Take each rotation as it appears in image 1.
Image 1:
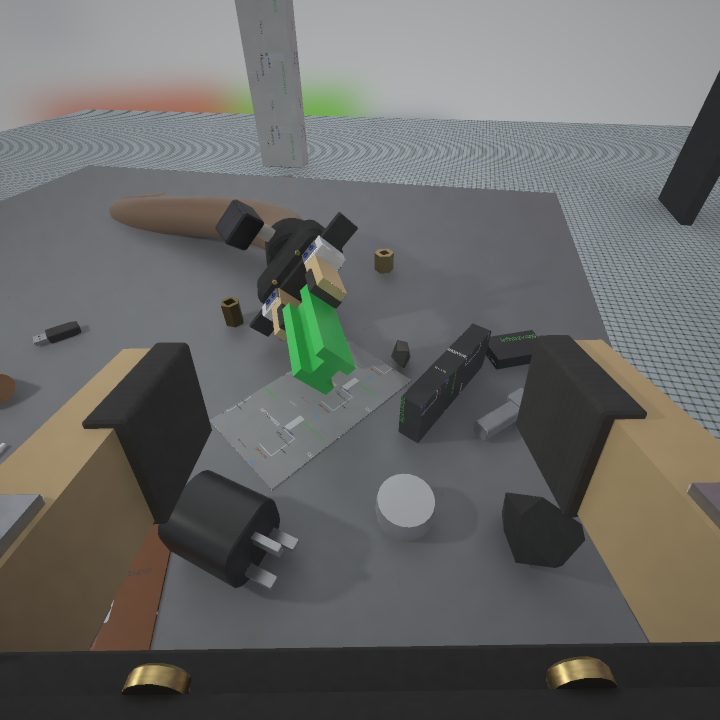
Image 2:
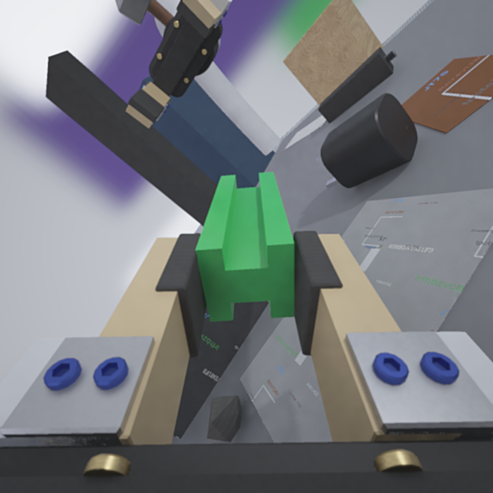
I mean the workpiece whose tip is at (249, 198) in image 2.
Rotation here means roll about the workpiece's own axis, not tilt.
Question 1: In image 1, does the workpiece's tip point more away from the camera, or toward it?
Toward
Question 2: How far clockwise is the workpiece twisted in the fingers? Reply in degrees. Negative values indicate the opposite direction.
4
